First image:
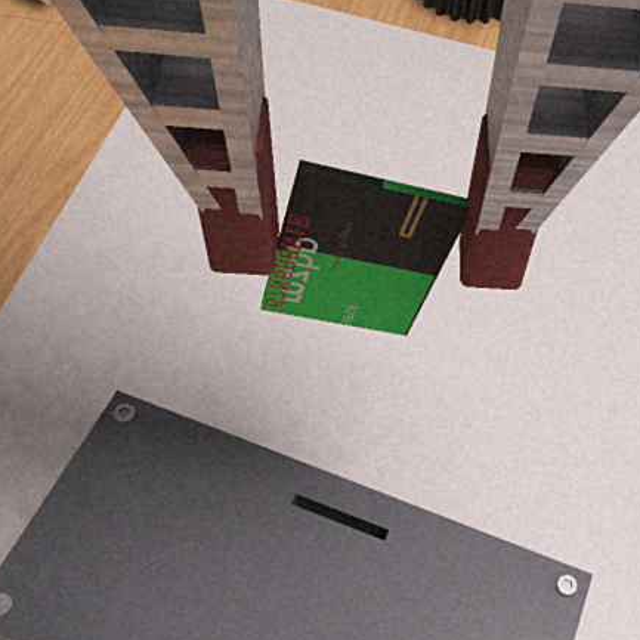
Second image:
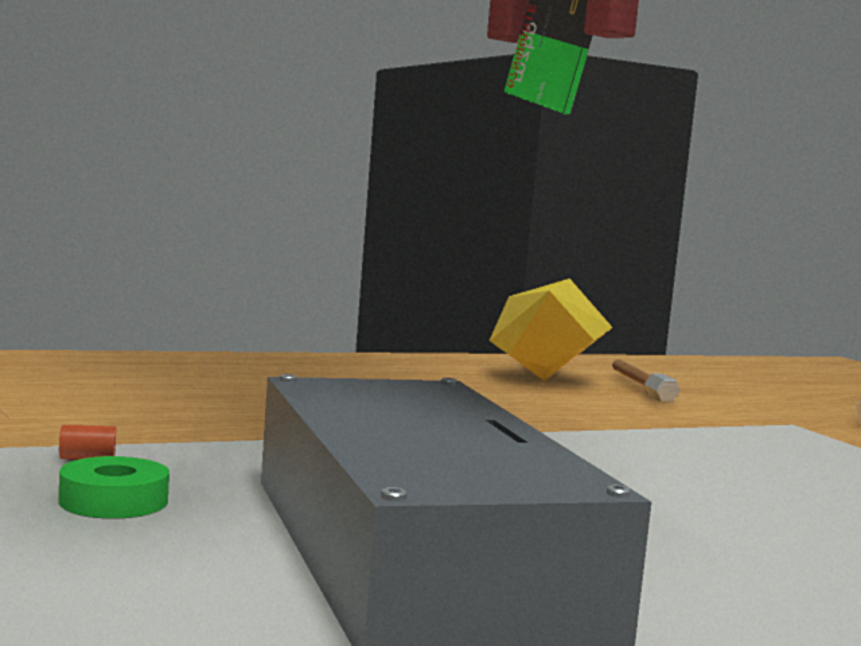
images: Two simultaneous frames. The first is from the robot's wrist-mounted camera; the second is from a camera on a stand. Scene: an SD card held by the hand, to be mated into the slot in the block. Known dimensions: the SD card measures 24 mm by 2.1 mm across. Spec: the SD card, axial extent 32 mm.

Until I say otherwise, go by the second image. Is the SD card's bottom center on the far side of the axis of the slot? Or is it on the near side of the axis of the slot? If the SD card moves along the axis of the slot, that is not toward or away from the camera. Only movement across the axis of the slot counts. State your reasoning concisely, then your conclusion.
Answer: The second image: bottom at (535, 103), slot at (505, 430)
The first image: bottom at (335, 318), slot at (340, 517)
Let g be the gap along the axis, d the offset away from the second image's camera, and s the offset to the right in the second image
s ≈ -0.2 mm
In the second image it looks 85.4 mm out along the axis: 0.97 g + 0.23 d = 85.4
In the first image it looks -0.9 mm across the axis (right is positive): -0.69 d + 0.72 s = -0.9
Solving: g = 87.8 mm, d = 1.1 mm
Answer: Far side
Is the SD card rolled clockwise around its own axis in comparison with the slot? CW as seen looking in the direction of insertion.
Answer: No
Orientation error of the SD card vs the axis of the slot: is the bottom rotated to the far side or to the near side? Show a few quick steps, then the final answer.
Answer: If it were straight, the SD card would be seen about 93° from end-on
It's seen about 86° from end-on
Its top leans 93 - 86 = 7° to the near side, so its bottom points to the far side
Answer: Far side
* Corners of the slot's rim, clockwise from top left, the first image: (296, 493), (389, 530), (384, 540), (290, 504)
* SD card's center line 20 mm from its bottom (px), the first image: (366, 240)
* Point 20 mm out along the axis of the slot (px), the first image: (340, 485)
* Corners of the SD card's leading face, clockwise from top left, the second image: (504, 91), (509, 93), (569, 114), (563, 113)
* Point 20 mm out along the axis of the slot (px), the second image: (512, 358)
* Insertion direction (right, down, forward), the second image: [-0.08, 0.99, 0.15]
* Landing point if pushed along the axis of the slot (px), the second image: (504, 429)
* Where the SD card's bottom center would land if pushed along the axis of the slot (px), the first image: (336, 514)
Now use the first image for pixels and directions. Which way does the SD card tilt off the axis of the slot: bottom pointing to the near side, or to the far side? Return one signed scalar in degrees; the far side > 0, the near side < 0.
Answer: -2
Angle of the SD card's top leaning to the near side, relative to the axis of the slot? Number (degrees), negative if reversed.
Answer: -2
